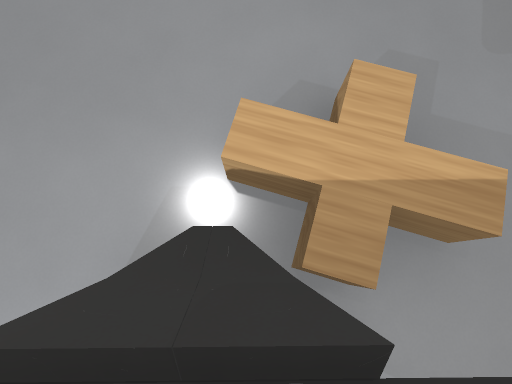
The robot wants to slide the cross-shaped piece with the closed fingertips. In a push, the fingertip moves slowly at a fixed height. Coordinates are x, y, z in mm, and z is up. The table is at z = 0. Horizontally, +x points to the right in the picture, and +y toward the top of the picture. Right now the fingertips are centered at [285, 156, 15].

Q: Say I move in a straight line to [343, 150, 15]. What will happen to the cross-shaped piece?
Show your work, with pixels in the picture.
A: The push goes from [214, 243] to [411, 262].
In the picture, it goes mostly right.
The center of mass is at [351, 175]. Projected to the push's height, it's at [354, 171].
The push's line passes below the center of mass.
Pushing right, below the center of mass, turns it counterclockwise.
Answer: It slides, and turns counterclockwise by about 50° (seen from above).
